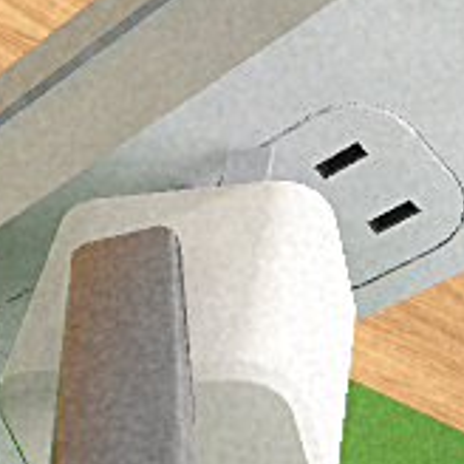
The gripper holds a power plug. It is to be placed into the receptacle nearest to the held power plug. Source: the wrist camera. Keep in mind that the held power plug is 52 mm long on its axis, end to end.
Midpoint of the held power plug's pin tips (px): [227, 189]
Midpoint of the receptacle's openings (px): [338, 205]
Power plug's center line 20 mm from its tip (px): [205, 280]
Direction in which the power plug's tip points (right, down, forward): [0.23, -0.68, 0.69]
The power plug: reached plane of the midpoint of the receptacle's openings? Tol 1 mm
Yes
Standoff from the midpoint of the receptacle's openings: 0.5 mm
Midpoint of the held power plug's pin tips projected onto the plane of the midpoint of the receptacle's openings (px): [228, 187]
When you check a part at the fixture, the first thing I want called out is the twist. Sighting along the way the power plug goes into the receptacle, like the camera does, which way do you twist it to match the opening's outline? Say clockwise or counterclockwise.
counterclockwise
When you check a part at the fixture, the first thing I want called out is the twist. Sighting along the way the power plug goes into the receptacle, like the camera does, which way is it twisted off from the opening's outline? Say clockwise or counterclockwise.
clockwise
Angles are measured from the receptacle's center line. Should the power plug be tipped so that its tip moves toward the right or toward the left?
Its tip should move toward the left.
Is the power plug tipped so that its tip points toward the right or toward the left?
Its tip points toward the right.
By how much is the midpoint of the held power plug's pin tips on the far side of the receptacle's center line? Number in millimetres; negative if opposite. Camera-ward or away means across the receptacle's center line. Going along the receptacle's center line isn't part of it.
-1.2
